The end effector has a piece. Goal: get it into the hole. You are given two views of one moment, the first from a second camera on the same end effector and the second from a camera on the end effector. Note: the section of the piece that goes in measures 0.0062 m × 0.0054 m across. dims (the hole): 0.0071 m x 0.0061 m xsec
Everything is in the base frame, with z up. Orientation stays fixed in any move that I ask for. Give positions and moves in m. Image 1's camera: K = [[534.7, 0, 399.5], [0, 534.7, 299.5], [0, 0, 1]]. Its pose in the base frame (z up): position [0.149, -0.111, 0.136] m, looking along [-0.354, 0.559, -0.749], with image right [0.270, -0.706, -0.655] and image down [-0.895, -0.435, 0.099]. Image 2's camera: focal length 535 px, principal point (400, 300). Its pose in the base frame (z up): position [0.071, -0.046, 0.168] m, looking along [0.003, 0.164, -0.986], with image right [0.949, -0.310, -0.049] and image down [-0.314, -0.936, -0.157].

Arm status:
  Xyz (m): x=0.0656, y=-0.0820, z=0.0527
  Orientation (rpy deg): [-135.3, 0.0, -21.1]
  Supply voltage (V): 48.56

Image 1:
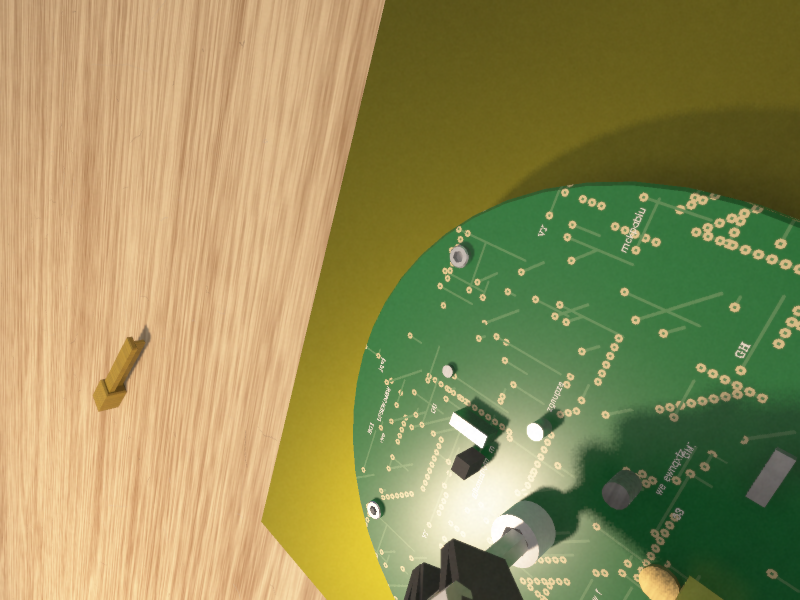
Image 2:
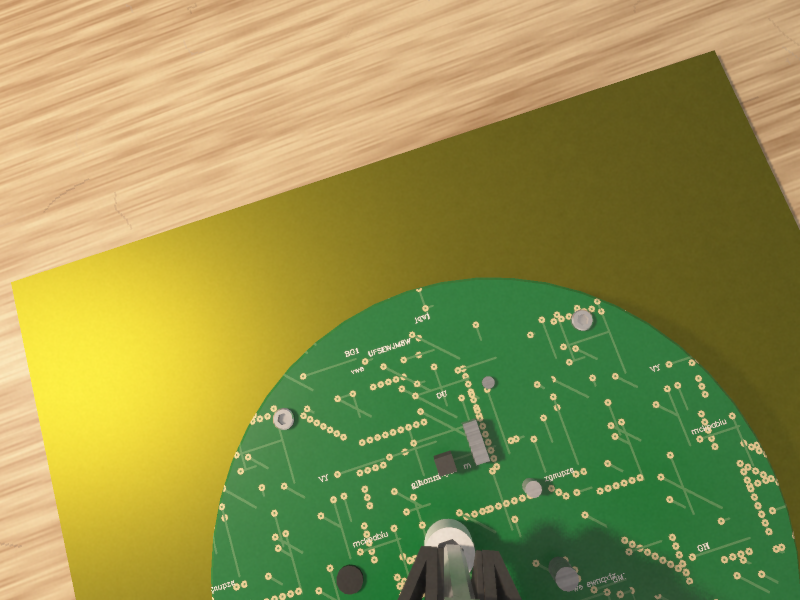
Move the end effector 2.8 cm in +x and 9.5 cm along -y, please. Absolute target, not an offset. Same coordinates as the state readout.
x=0.0936, y=-0.1770, z=0.0527
